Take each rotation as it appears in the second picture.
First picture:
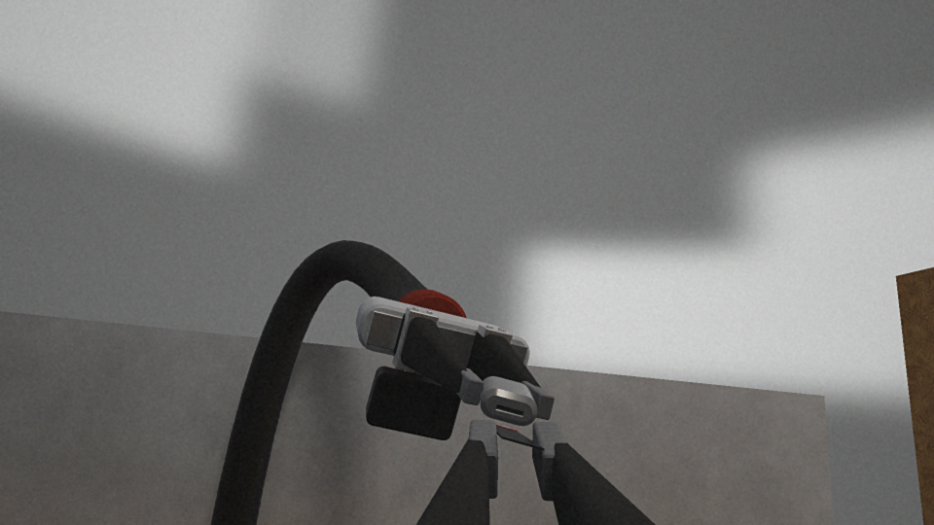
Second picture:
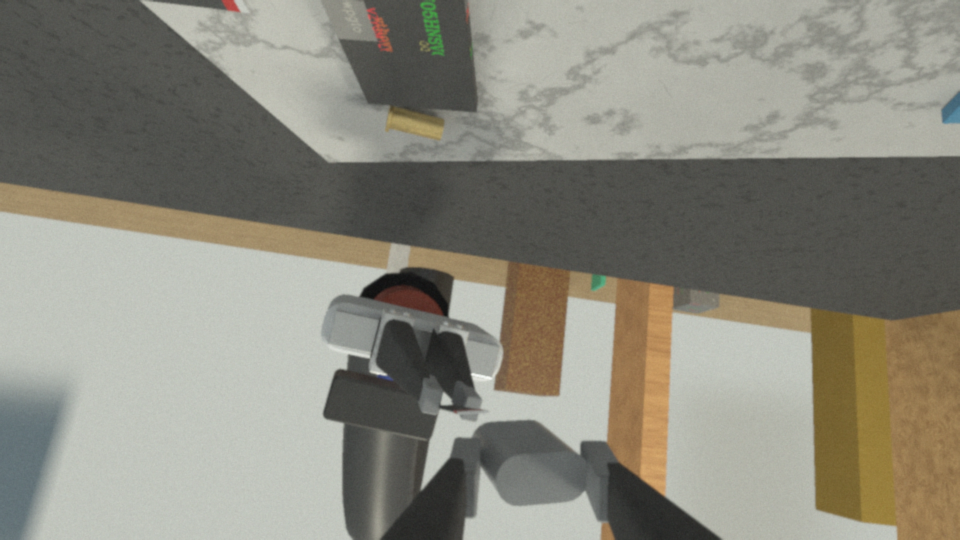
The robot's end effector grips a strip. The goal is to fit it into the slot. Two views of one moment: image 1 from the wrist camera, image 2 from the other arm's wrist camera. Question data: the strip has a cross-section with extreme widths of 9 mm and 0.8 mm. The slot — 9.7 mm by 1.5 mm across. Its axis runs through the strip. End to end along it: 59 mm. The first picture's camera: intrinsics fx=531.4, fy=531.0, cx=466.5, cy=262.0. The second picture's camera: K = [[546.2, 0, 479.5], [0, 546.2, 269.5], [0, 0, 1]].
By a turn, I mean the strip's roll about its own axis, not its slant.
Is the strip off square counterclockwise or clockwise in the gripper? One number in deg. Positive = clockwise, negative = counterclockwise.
-14

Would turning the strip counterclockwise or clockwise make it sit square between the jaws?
clockwise
